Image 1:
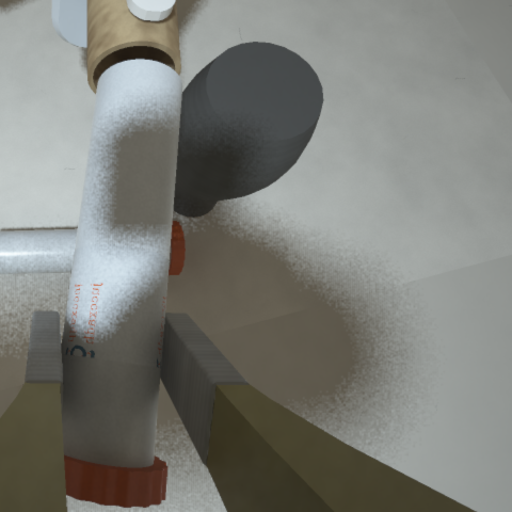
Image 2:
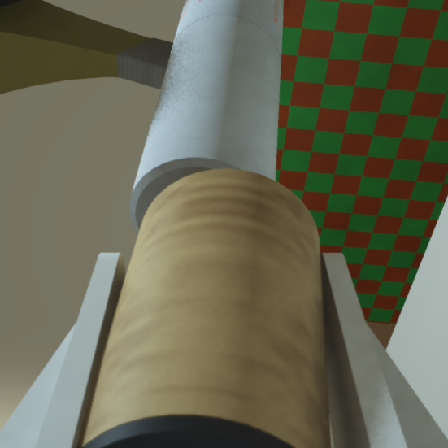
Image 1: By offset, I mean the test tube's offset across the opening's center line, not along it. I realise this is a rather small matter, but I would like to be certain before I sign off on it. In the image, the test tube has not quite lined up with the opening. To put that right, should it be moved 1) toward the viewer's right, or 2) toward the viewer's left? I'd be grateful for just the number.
2
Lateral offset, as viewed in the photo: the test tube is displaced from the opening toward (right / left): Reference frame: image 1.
Right
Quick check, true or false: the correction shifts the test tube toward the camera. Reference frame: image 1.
False
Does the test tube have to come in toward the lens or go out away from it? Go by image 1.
out
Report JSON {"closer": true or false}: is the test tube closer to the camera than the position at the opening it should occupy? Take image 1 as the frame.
{"closer": true}
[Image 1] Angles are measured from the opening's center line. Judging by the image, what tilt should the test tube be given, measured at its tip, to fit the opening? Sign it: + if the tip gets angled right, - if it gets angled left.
-7°
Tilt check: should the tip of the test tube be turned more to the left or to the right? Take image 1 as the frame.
left
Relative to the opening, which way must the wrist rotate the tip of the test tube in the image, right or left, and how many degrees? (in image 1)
Left, 7 degrees
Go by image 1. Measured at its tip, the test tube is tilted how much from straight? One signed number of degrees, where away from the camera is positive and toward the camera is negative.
+2°
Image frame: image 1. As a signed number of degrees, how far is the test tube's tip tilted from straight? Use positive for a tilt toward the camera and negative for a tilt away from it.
-2°
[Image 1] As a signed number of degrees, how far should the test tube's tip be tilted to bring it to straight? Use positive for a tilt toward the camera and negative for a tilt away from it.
+2°
